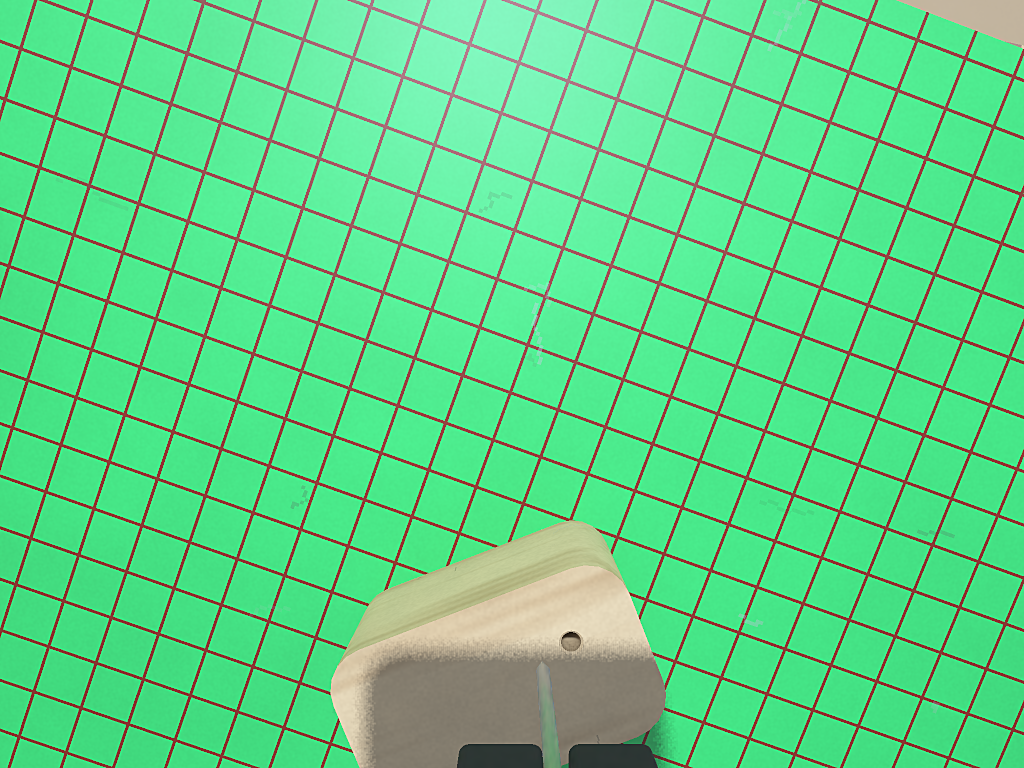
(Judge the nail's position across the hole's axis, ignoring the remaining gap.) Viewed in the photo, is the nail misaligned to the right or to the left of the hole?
Left
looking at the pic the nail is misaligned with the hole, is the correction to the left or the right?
to the right
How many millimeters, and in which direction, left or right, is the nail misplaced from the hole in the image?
5.0 mm, left
